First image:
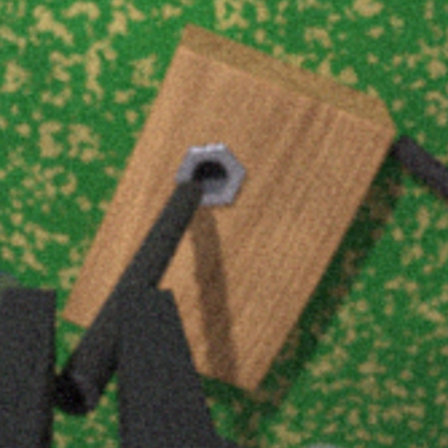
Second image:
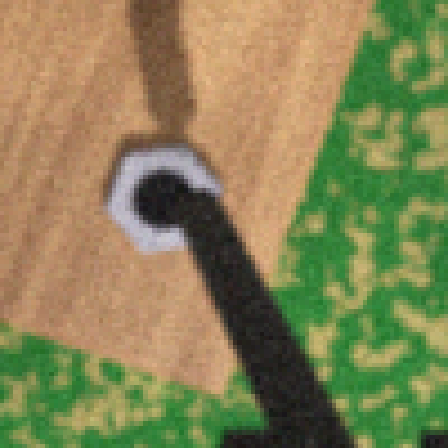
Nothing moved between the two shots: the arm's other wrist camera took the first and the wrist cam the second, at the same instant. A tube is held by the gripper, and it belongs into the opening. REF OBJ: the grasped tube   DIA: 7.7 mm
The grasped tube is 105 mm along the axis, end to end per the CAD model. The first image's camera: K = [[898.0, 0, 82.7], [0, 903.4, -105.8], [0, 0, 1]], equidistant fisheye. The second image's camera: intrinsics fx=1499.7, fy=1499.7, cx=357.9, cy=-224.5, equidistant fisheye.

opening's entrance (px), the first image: [209, 177]
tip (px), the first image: [188, 193]
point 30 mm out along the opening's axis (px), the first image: [203, 226]
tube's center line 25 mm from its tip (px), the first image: [171, 225]
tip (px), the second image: [198, 211]
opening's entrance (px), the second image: [163, 199]
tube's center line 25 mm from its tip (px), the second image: [227, 269]
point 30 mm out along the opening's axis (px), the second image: [172, 244]
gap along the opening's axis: 10 mm
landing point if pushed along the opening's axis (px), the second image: [194, 197]
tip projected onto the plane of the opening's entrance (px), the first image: [191, 177]

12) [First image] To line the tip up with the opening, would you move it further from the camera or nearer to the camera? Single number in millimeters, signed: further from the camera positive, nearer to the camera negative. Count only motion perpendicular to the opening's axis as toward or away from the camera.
-1

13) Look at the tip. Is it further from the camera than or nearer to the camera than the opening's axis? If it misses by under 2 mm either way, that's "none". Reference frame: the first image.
none

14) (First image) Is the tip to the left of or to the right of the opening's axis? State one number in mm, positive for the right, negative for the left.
-5

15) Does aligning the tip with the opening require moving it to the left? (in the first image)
no

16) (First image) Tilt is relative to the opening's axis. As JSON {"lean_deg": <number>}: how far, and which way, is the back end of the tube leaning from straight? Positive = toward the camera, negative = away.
{"lean_deg": 6}

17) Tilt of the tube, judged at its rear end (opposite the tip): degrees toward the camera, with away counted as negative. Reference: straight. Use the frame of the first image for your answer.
6°

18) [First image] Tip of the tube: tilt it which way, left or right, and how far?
6° to the left

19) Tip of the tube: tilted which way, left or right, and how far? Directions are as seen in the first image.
6° to the right

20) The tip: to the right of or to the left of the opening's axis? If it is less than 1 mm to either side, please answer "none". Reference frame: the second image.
right

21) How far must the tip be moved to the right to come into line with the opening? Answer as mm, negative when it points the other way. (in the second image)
-5
